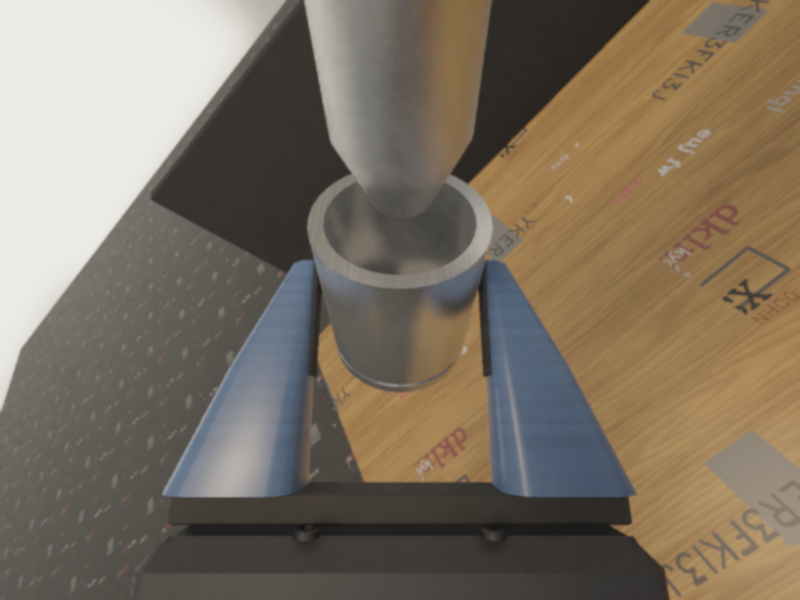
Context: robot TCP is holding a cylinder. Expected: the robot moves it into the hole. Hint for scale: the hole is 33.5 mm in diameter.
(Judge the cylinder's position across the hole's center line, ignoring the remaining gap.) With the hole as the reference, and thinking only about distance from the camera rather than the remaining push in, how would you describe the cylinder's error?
Further from the camera than the target

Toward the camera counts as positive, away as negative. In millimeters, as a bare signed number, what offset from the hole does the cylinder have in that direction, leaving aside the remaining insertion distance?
-7
